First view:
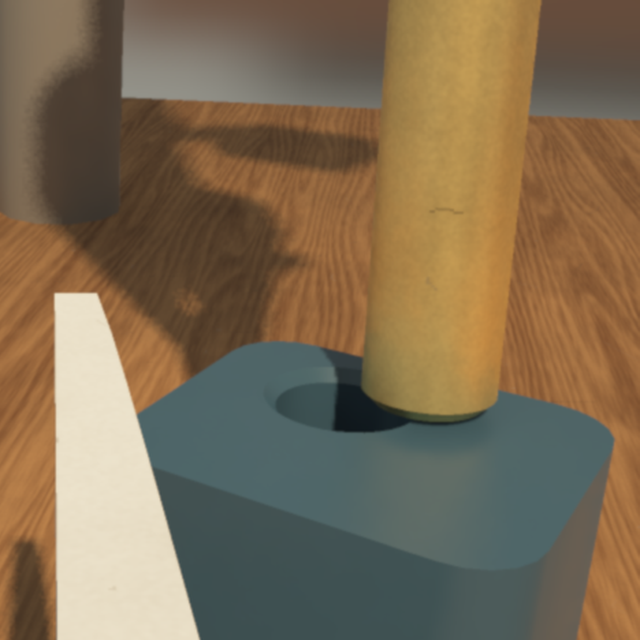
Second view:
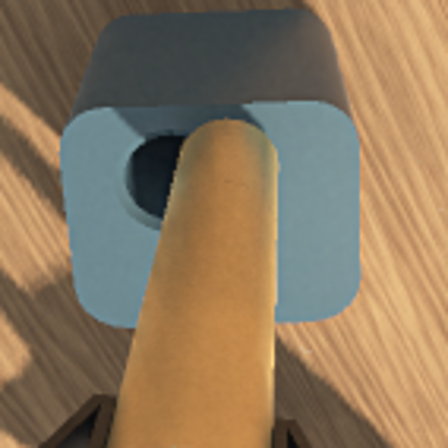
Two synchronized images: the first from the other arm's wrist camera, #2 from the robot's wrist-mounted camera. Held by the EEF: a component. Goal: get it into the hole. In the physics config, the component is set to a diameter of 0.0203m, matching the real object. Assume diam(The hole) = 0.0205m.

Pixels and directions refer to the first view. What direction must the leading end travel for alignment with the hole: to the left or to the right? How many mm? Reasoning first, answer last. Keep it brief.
Leading end at (427,401), hole at (341,397)
Gap along the axis ≈ 0.7 mm
Pushed straight in, it lands at (426,405)
Its miss has a component of 85.6 px to the right
Scale that way ≈ 6.59 px/mm
Offset = 85.6 / 6.59 = 13.0 mm
Answer: Left, 13.0 mm

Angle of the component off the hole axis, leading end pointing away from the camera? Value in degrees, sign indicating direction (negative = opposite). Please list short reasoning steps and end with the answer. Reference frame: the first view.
Leading end at (427,401)
50 mm back along its center line: (456,78)
If it were straight, that would be at (466,81)
The difference has a component of 3.7 px further from the camera
At about 1.19 px/mm, that's 3.7 / 1.19 = 3.1 mm
Its back end leans asin(3.1 / 50) = 4° that way, so its leading end points nearer to the camera
Answer: -4

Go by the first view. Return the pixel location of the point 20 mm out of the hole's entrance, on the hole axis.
(352,279)

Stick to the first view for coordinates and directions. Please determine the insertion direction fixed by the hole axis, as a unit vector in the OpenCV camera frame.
[0.01, 0.93, 0.37]

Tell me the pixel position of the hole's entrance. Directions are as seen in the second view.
(172,182)

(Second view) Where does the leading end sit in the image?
(229,160)

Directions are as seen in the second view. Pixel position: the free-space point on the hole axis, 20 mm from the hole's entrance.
(167,229)

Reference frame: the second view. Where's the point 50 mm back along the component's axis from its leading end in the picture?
(213,278)

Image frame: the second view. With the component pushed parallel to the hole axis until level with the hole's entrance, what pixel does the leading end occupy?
(229,159)

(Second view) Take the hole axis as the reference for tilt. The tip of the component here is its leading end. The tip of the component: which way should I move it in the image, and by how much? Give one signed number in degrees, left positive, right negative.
3°

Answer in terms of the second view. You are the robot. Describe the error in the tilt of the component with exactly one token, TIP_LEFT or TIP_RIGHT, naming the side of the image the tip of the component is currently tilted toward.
TIP_RIGHT
